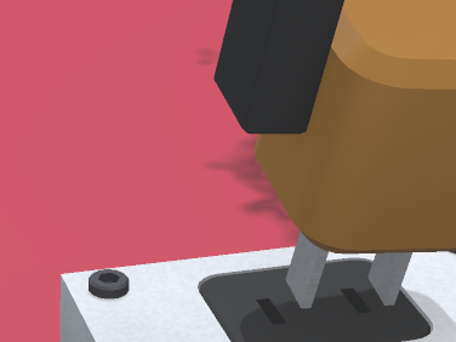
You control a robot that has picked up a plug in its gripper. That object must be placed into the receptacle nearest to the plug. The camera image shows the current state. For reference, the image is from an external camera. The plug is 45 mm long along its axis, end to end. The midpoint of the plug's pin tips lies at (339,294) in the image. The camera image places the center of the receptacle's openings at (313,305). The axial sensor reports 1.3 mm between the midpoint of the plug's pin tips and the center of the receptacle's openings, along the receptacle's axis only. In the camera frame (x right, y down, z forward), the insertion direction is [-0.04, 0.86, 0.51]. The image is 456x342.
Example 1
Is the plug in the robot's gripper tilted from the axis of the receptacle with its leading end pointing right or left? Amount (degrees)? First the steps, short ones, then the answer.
Leading end at (339,294)
30 mm back along its center line: (398,112)
If it were straight, that would be at (361,96)
The difference has a component of 38.6 px right
At about 7.79 px/mm, that's 38.6 / 7.79 = 5.0 mm
Its rear end leans asin(5.0 / 30) = 10° that way, so its leading end points left
=> Left, 10°
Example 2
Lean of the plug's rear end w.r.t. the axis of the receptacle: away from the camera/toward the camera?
Toward
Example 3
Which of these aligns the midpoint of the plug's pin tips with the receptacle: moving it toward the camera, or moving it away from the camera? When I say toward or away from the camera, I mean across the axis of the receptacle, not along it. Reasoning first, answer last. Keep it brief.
Leading end at (339,294), receptacle at (313,305)
Gap along the axis ≈ 1.3 mm
Pushed straight in, it lands at (338,302)
Its miss has a component of 5.9 px away from the camera
Scale that way ≈ 3.63 px/mm
Offset = 5.9 / 3.63 = 1.6 mm
=> Toward
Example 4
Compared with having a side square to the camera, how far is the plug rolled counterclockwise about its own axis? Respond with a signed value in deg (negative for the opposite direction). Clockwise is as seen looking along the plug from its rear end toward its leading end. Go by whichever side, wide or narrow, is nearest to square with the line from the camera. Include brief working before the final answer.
Across its leading end, its midline runs from (292,295) to (384,292)
Square to the camera, that would run from (290,278) to (388,310)
So it's rolled about 32° counterclockwise
=> 32
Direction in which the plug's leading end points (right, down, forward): [-0.19, 0.78, 0.60]
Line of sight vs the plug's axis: 55°
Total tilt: 11°
